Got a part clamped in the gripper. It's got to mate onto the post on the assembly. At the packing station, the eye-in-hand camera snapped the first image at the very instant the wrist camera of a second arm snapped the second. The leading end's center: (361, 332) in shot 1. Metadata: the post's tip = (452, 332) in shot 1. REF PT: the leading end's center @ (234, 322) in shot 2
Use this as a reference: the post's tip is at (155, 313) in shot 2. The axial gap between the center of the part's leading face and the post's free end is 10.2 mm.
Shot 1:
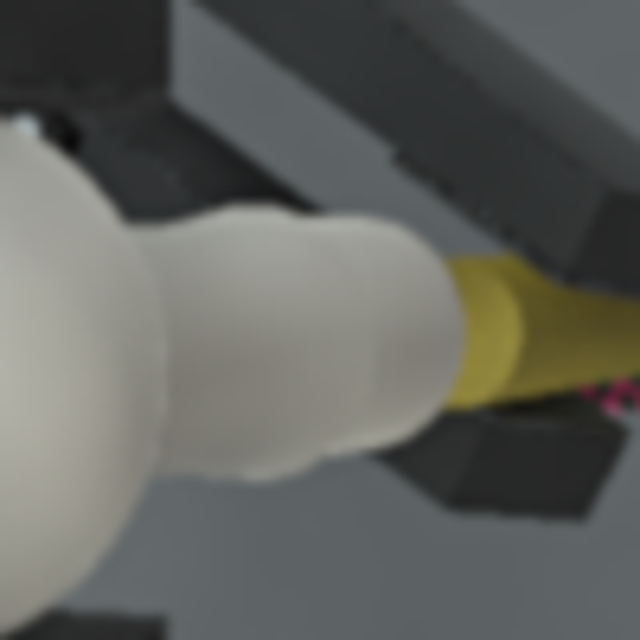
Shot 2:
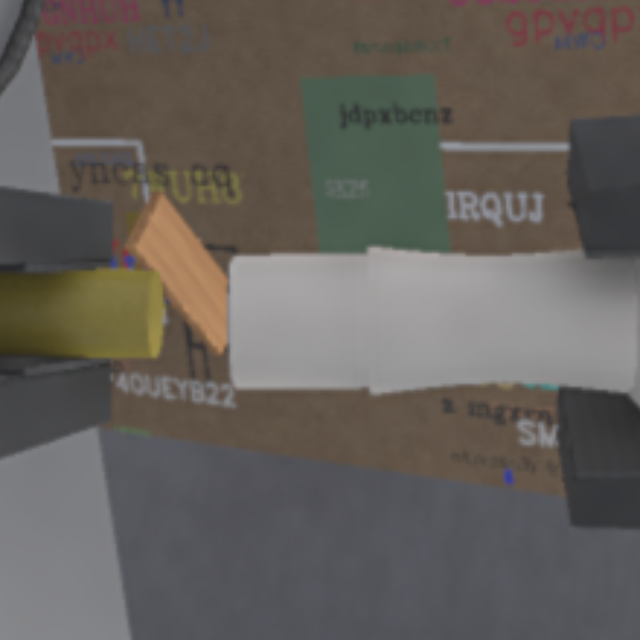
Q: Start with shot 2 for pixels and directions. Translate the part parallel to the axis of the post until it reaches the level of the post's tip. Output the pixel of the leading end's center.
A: (152, 321)

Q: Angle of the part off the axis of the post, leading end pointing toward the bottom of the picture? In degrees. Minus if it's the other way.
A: 1

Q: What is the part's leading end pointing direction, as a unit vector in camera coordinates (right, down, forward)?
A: [-1.00, 0.02, 0.07]

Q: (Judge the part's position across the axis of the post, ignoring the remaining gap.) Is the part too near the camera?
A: Yes

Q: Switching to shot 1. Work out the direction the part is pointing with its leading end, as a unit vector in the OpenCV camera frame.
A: [0.36, 0.02, 0.93]

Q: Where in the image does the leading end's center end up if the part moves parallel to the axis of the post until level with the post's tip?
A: (423, 325)

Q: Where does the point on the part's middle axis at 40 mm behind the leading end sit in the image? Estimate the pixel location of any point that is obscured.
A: (69, 359)

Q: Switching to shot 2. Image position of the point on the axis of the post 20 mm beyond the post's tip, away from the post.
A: (315, 315)

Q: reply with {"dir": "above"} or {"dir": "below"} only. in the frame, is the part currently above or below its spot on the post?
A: {"dir": "below"}

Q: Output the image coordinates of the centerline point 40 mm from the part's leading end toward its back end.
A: (562, 318)

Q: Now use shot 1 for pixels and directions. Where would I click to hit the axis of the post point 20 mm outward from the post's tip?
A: (328, 347)
